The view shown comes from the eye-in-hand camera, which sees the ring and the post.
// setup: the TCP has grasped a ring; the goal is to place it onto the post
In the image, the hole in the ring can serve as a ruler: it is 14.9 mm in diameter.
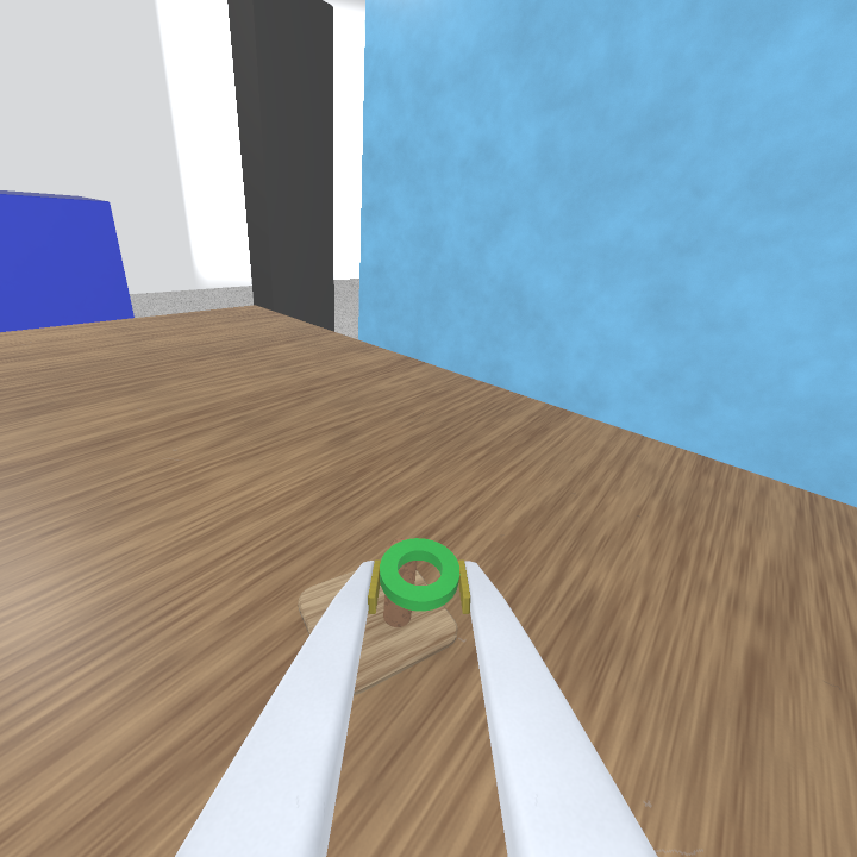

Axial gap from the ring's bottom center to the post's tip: 1 mm
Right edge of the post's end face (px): [415, 547]
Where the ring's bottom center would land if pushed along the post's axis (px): [418, 579]
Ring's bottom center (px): [419, 577]

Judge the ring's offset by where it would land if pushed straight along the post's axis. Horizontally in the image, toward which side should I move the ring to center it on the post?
The left.

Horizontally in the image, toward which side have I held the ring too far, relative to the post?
The right.
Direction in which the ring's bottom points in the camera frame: [-0.08, 0.86, 0.50]
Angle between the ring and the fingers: 76 degrees

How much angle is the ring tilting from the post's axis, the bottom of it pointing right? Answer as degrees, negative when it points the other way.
1
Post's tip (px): [403, 546]

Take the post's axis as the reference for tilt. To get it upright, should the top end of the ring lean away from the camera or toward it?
away

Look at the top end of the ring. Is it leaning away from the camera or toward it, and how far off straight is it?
Toward the camera, 3 degrees

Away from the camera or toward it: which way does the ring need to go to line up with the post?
away
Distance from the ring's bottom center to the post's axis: 16 mm
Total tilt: 3 degrees
